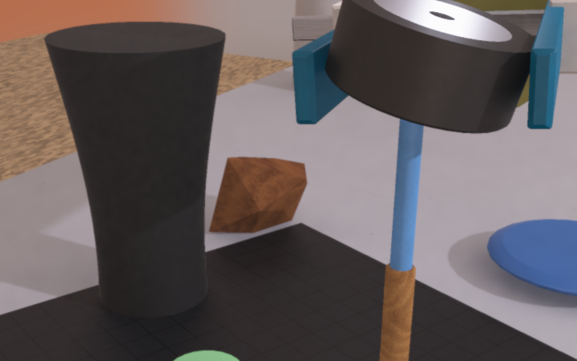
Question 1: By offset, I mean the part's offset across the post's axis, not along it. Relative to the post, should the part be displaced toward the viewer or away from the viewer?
Away from the viewer
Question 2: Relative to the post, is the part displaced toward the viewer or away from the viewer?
Toward the viewer
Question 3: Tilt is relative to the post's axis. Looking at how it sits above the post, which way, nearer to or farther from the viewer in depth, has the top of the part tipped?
Toward the viewer
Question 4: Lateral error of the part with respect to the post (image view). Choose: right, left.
Right
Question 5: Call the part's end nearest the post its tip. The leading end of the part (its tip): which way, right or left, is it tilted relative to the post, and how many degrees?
Left, 13°
